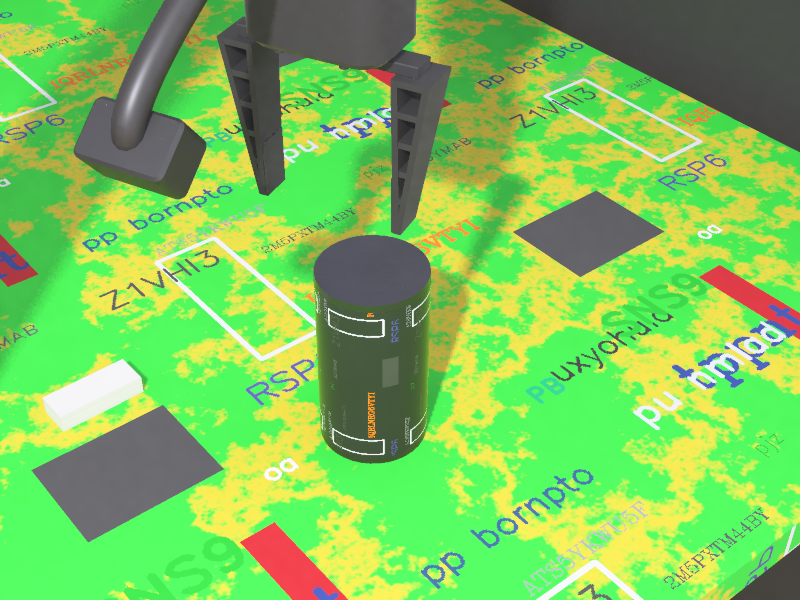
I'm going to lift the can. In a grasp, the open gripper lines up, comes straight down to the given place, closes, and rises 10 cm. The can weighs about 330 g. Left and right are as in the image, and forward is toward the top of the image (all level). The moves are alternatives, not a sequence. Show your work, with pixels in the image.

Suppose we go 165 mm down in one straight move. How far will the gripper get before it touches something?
Path of the gripper's tip: [336, 205] to [343, 435]
Height above the table: 184 mm to 19 mm
After 150 mm, the body of the gripper hits the can at [338, 300].
Answer: About 150 mm

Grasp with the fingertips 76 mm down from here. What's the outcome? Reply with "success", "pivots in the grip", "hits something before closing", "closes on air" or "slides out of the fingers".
Open fingertips: [284, 301] and [397, 338]
Their height above the table: 108 mm
Way in: clear.
The fingers overlap it by 14 mm from their tips.
They meet a corner or a slope.
That's too steep for friction to hold.
Answer: slides out of the fingers

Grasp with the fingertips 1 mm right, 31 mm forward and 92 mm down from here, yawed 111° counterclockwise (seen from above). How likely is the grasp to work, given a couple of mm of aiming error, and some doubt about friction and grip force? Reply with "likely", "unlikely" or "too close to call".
Open fingertips: [336, 347] and [351, 270]
Their height above the table: 92 mm
Way in: clear.
The fingers overlap it by 30 mm from their tips.
Width at the pads: 63 mm
Once gripped, the pads press on it about 15° from head-on.
Weight: about 330 g
Center of mass: [373, 351], 17 mm horizontally from the middle of where it's gripped
The pads can hold that.
Answer: likely
